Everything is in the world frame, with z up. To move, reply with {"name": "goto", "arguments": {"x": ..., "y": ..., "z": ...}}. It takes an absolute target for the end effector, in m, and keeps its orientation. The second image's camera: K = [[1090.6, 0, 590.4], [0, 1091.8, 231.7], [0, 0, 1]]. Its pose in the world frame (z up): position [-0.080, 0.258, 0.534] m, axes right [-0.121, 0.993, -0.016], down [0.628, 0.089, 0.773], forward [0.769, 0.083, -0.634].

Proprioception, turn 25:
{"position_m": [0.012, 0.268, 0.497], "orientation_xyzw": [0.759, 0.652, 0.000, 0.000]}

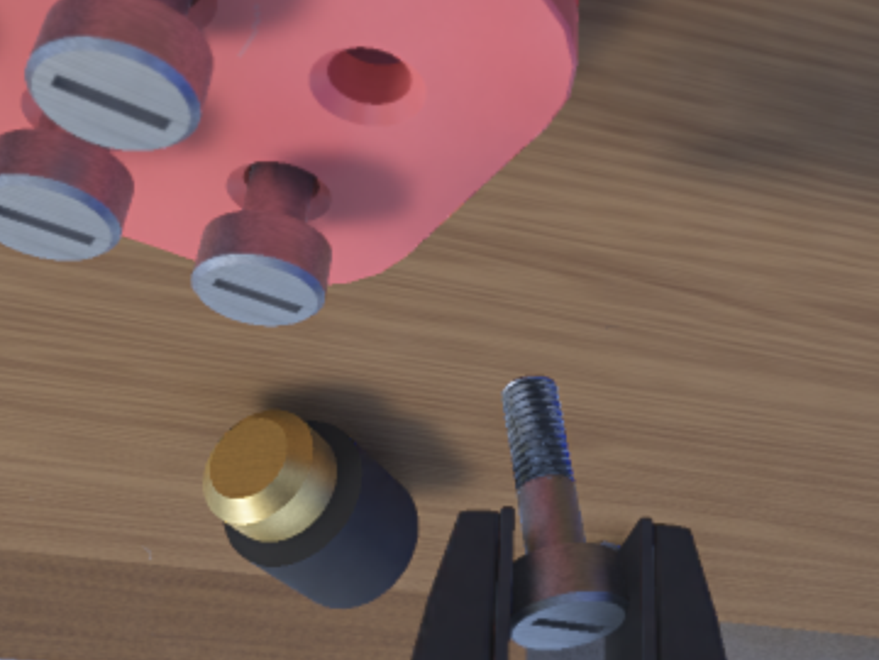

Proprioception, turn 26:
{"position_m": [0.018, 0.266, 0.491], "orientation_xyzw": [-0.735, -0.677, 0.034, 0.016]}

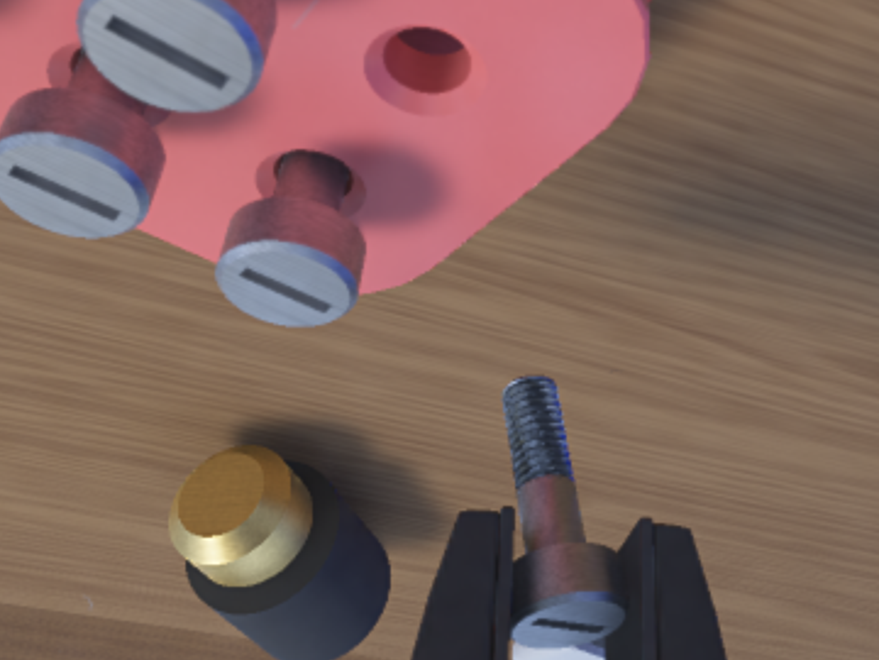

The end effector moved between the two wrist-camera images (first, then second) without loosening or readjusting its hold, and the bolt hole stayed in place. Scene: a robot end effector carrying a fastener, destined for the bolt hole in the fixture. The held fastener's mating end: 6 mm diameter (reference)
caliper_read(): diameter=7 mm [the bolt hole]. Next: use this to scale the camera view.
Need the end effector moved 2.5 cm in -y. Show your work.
Now at [0.018, 0.266, 0.491]
Move by [0.000, -0.025, 0.000]
x: 0.018 + 0.000 = 0.018
y: 0.266 - 0.025 = 0.241
z: 0.491 + 0.000 = 0.491
Answer: {"name": "goto", "arguments": {"x": 0.018, "y": 0.241, "z": 0.491}}
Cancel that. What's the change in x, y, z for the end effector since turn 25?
[0.006, -0.002, -0.006]
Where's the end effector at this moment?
[0.018, 0.266, 0.491]
